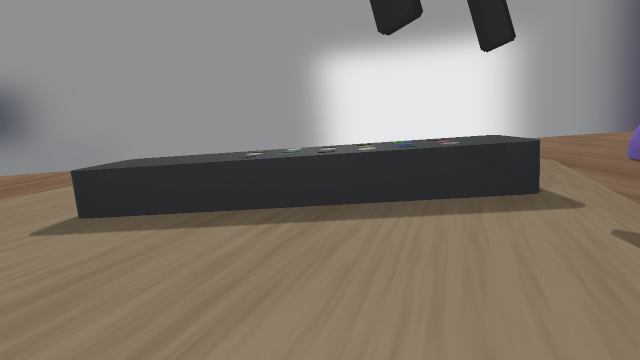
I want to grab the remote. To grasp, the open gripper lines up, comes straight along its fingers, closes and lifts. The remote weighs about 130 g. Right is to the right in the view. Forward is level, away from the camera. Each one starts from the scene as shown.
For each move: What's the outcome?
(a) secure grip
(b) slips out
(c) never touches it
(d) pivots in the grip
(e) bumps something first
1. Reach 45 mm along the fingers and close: e
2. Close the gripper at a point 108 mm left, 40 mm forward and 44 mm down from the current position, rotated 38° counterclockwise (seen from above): a
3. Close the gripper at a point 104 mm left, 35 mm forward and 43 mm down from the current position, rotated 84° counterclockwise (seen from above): e
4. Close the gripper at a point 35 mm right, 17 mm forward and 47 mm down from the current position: b
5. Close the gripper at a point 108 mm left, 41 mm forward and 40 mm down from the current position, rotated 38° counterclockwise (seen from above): a
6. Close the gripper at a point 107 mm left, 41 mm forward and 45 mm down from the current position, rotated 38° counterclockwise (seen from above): a
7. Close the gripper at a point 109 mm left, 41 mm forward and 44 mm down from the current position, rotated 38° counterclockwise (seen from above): a
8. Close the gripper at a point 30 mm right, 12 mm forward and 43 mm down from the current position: b
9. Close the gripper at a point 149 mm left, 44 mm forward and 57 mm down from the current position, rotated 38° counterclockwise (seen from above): e
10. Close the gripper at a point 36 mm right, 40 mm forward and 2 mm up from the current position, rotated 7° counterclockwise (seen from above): c
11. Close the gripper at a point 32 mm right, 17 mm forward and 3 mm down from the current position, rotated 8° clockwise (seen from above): c
